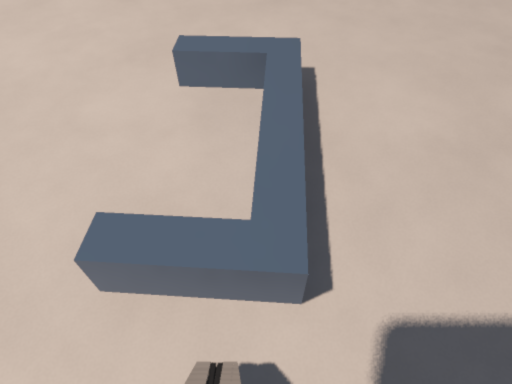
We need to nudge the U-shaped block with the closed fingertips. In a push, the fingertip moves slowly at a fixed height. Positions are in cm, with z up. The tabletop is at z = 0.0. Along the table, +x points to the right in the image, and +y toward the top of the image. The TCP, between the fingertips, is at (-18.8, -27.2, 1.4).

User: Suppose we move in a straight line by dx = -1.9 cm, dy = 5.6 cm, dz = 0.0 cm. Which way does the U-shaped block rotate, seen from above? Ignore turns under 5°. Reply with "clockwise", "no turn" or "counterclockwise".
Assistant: clockwise

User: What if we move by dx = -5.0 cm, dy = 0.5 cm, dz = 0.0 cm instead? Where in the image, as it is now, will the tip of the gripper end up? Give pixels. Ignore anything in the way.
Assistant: (15, 356)

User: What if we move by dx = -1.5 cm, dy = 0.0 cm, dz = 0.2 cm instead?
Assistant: (152, 376)

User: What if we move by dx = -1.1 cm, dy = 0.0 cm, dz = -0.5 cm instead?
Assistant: (175, 382)
